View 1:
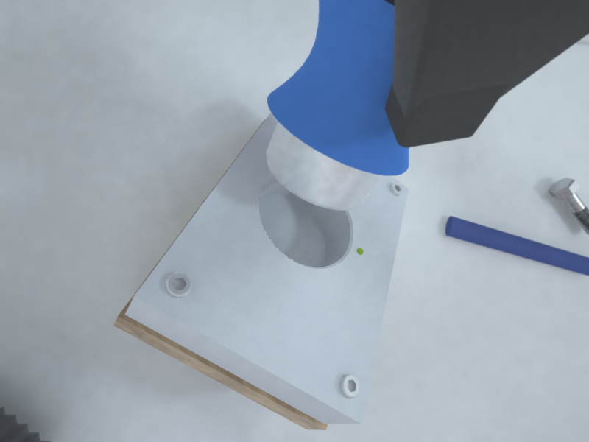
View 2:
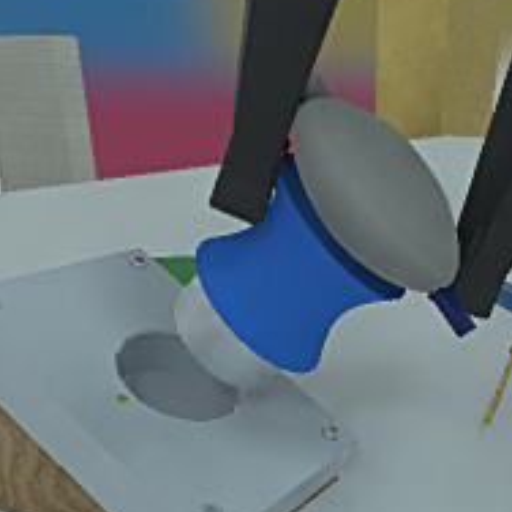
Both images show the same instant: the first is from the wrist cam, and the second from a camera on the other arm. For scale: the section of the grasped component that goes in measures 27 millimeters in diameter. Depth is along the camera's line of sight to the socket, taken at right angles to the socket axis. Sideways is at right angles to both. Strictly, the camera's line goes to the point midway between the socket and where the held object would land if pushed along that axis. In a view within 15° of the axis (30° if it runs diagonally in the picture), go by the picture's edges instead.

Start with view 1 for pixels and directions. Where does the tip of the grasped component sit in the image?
x=315, y=175
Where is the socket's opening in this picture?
x=308, y=215
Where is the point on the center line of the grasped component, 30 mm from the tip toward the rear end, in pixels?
x=378, y=54
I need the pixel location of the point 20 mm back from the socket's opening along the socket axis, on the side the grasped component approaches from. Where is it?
x=354, y=175
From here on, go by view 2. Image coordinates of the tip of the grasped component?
x=222, y=340
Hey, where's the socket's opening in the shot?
x=182, y=372
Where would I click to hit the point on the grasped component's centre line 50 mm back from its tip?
x=391, y=185
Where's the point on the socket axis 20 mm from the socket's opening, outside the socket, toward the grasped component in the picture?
x=209, y=302
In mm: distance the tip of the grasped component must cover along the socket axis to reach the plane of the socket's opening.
10.1 mm
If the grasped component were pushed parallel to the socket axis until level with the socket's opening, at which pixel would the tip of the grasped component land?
x=208, y=373
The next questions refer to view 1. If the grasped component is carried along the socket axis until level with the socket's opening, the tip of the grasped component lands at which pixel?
x=296, y=196
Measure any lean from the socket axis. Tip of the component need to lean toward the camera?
No
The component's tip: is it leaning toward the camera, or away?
toward
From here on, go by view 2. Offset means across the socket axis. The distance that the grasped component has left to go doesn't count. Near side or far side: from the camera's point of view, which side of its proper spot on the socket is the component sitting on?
Far side
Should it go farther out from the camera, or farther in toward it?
Farther in toward the camera, 3.2 mm.
